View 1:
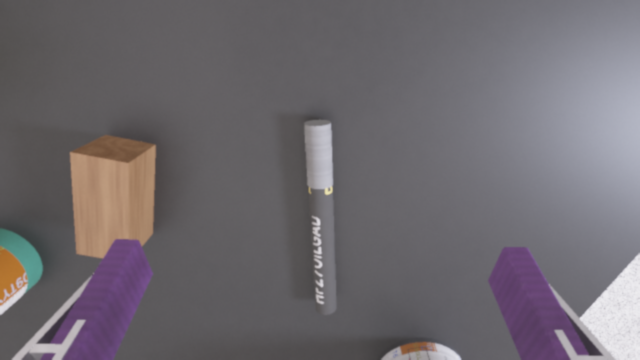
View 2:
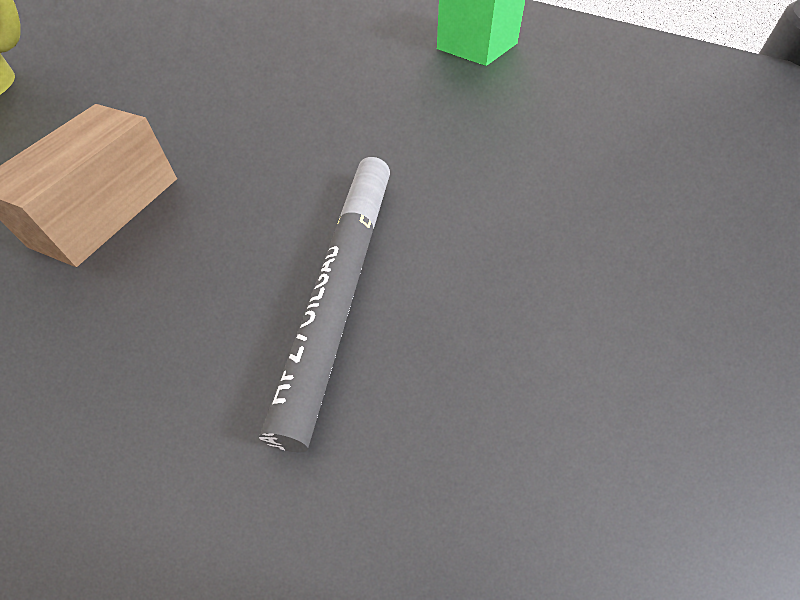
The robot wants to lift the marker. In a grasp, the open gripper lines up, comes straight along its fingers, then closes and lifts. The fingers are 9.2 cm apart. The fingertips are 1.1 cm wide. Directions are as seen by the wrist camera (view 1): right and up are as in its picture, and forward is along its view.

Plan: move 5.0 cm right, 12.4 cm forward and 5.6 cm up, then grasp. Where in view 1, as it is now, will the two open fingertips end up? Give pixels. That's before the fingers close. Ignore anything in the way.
(327, 120) and (480, 123)

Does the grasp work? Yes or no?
No

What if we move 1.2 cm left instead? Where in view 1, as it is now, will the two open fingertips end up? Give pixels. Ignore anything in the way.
(103, 257) and (450, 264)

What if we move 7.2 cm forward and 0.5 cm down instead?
(220, 235) and (420, 239)

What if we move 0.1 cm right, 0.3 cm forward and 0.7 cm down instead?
(155, 279) and (493, 286)

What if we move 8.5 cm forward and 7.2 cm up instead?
(227, 75) and (412, 78)
